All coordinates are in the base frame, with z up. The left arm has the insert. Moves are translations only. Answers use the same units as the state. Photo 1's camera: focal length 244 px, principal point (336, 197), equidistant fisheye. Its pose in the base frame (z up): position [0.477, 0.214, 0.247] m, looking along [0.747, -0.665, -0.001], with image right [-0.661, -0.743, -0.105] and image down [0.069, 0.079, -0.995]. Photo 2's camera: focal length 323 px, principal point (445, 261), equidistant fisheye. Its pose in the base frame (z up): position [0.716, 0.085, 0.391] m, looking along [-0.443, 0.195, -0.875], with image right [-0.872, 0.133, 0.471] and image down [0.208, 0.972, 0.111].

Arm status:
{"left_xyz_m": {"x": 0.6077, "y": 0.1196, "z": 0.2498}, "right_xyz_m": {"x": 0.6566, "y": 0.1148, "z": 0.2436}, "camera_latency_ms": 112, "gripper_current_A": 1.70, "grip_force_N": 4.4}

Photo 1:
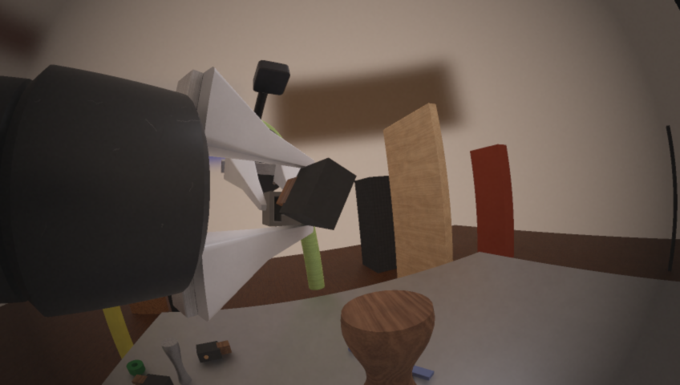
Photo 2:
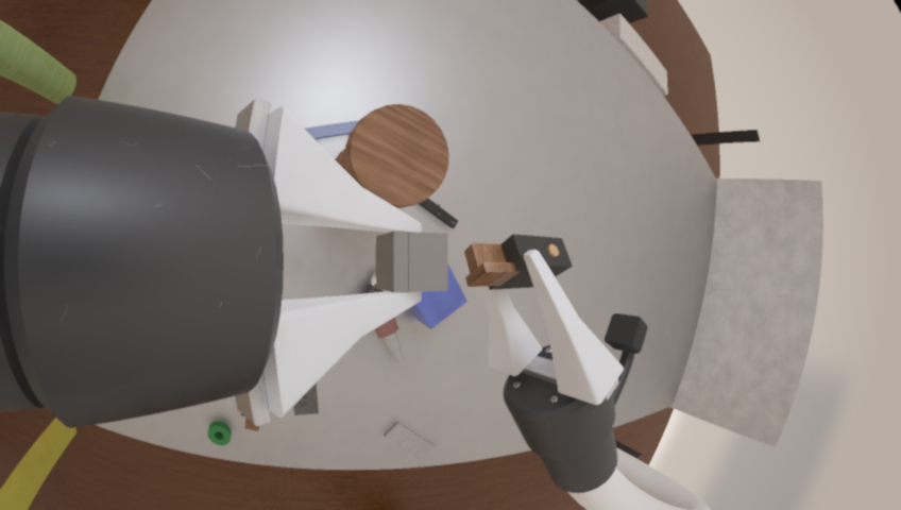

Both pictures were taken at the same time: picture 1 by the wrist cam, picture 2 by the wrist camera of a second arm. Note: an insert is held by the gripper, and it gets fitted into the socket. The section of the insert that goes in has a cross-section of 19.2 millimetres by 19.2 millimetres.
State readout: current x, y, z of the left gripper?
{"x": 0.6077, "y": 0.1196, "z": 0.2498}
